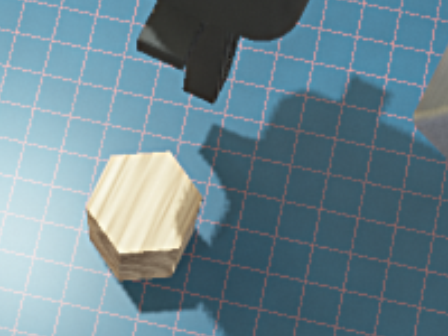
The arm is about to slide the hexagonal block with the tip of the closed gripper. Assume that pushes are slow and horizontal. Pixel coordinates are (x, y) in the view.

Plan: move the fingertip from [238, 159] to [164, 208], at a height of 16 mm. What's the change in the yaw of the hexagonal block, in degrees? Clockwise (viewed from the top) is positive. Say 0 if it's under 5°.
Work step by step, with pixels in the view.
In the view, it goes mostly left.
The center of mass is at [142, 219].
The push's line passes through the center of mass.
Pushing left, through the center of mass, slides it with almost no turn.
Answer: 0
